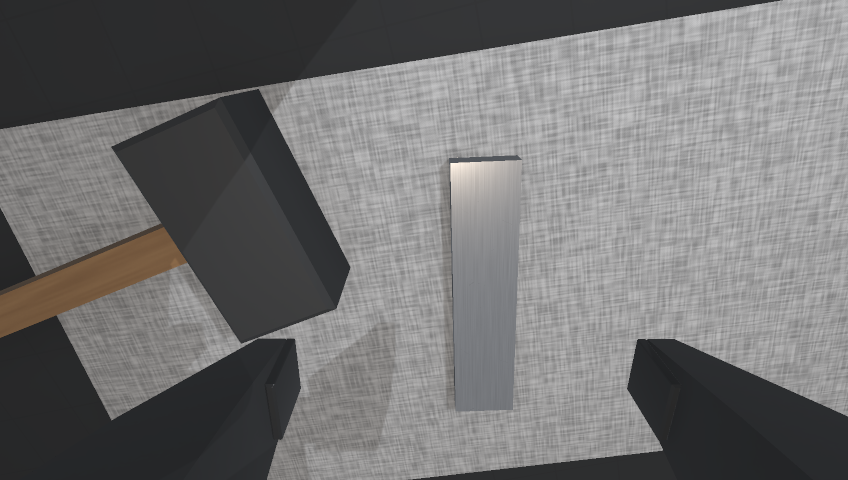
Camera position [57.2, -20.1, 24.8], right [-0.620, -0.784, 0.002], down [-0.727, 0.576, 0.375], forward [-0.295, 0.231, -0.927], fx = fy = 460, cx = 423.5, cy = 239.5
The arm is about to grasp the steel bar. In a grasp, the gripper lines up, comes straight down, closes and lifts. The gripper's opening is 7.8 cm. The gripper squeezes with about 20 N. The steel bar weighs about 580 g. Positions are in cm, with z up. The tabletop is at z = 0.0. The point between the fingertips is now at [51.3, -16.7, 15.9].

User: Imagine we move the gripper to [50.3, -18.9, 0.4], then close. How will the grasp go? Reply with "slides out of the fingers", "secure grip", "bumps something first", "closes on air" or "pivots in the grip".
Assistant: pivots in the grip

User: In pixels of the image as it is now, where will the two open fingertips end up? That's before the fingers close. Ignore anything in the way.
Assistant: [411, 176] and [555, 176]
